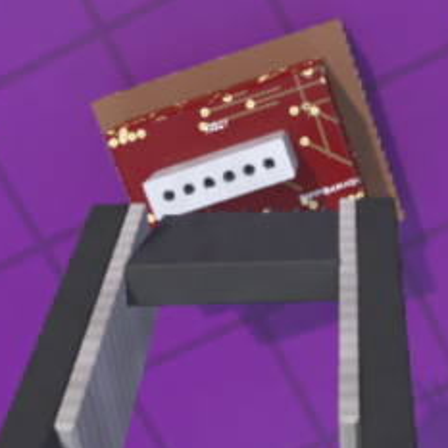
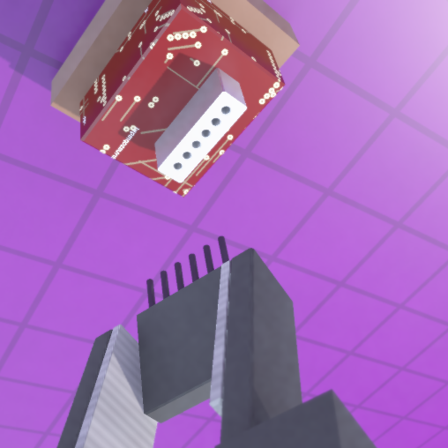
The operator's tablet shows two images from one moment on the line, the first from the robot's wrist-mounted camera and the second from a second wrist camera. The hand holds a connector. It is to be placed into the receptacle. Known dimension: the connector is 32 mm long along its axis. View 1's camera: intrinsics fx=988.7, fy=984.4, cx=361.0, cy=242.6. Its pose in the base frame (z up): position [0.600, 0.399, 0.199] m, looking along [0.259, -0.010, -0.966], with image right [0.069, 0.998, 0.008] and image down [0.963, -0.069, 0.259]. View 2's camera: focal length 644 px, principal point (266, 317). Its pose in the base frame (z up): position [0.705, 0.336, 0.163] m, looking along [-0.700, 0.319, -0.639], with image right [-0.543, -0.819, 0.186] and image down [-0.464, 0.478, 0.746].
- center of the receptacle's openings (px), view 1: (218, 180)
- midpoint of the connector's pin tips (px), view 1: (260, 212)
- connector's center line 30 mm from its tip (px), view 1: (234, 278)
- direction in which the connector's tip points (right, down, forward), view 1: [-0.01, -0.26, 0.97]
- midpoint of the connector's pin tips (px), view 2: (184, 260)
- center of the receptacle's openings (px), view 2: (201, 139)
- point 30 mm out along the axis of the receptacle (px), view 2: (220, 228)
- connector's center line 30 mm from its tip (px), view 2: (203, 383)
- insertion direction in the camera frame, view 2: [-0.19, -0.75, 0.64]
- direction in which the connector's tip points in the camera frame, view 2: [-0.19, -0.75, 0.64]
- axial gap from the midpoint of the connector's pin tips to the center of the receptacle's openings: 31.0 mm
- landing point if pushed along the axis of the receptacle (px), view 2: (170, 166)
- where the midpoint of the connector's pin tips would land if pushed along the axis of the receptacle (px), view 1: (277, 169)
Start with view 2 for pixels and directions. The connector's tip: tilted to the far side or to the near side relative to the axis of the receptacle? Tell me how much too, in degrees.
0 degrees
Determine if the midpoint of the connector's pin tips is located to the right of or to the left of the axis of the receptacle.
left
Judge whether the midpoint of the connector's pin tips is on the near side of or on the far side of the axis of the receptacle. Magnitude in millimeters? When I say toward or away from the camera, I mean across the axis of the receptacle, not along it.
far side, 5.8 mm
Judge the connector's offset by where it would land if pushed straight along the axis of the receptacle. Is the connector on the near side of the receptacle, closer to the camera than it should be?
No
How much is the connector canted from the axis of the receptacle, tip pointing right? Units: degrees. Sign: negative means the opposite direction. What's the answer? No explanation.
0
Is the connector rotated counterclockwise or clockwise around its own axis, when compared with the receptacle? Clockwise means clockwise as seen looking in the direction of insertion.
clockwise
